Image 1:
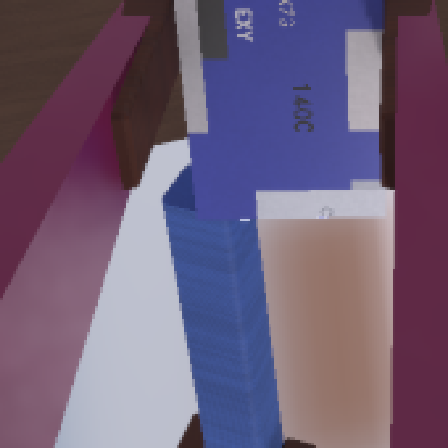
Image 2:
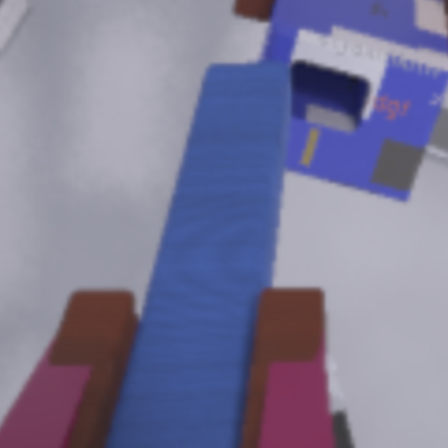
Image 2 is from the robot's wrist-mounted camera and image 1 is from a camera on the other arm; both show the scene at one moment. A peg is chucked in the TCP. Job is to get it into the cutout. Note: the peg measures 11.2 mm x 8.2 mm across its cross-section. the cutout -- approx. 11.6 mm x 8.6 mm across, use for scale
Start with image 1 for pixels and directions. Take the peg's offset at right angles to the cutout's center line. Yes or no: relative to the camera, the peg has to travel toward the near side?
Yes

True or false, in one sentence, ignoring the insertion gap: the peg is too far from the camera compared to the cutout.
True, it is too far from the camera.

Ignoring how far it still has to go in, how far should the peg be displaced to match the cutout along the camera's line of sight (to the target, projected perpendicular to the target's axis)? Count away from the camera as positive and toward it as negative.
-3.3 mm

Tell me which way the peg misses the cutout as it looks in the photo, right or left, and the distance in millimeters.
Left, 9.7 millimeters

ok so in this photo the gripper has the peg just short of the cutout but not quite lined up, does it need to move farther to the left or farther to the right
farther to the right

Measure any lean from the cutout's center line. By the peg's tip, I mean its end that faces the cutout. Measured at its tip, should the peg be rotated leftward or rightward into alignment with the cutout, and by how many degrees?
Rightward, 1.9°

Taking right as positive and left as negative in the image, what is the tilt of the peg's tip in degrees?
-1.9°
